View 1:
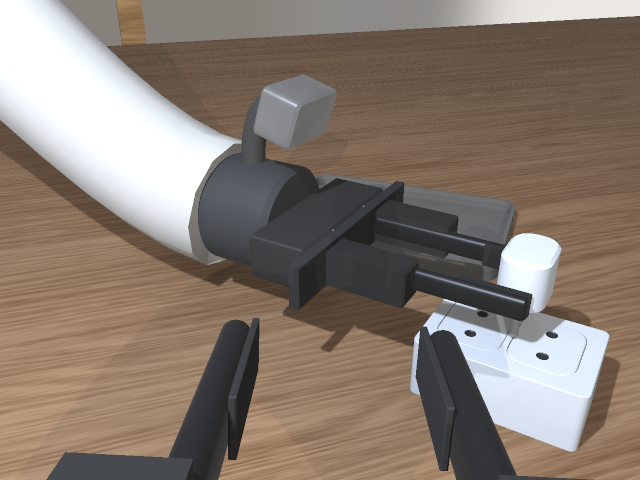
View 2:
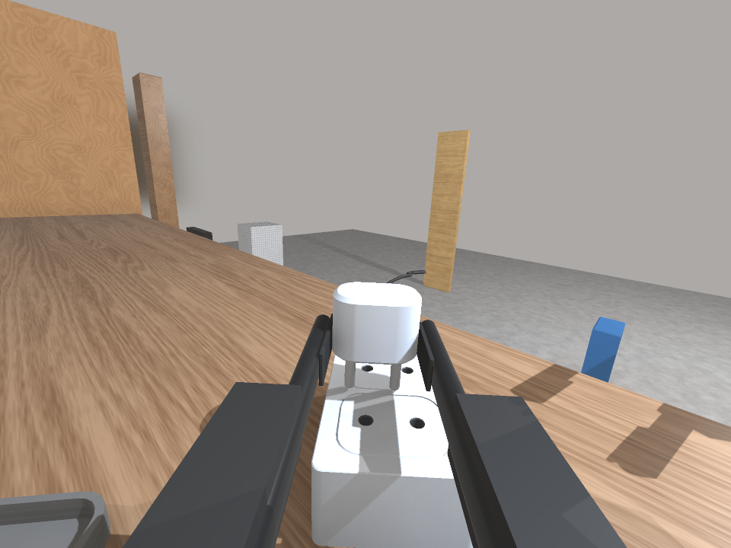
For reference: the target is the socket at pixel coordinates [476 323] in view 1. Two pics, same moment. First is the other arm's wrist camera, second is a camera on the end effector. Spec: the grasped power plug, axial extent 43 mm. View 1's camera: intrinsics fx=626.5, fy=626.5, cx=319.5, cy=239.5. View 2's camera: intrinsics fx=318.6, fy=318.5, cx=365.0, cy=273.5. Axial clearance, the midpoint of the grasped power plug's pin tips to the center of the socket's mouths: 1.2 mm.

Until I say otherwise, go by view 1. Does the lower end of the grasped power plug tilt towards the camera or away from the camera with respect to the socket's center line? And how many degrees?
0 deg
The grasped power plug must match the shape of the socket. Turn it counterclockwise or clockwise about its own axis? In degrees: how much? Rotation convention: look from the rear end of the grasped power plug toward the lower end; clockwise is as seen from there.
0 deg
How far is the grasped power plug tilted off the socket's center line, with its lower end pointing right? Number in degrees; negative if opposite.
0
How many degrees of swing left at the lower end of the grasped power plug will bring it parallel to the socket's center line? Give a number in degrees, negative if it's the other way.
0
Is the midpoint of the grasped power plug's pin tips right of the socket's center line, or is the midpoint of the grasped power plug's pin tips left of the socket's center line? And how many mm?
right, 19.7 mm
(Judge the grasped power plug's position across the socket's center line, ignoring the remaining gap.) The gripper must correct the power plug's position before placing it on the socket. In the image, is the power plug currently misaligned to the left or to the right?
To the right
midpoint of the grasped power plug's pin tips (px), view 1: (518, 325)
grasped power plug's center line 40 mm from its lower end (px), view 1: (531, 254)
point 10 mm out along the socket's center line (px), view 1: (478, 306)
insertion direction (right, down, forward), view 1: [0.00, 0.88, 0.47]
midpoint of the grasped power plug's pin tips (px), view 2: (371, 386)
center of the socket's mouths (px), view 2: (391, 421)
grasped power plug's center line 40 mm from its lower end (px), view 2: (377, 298)
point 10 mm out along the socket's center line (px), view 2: (393, 398)
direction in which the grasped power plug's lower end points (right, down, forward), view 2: [-0.05, 0.96, 0.28]
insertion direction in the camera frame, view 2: [-0.05, 0.96, 0.28]
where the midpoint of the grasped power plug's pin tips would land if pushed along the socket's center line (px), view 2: (371, 389)
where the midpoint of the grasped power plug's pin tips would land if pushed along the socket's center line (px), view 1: (518, 327)
